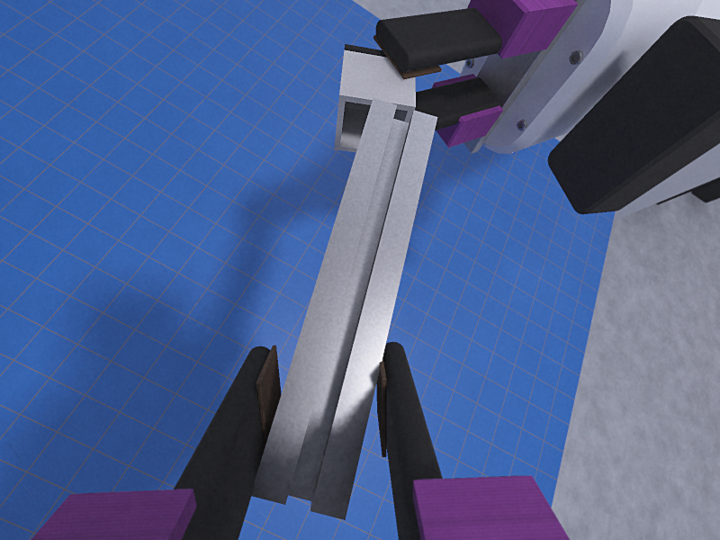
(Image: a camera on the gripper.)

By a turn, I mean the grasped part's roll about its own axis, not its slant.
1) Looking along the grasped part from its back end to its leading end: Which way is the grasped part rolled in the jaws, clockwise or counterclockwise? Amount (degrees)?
Clockwise, 6 degrees
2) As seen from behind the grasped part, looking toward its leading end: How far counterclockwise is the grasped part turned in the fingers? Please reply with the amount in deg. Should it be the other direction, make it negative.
-6
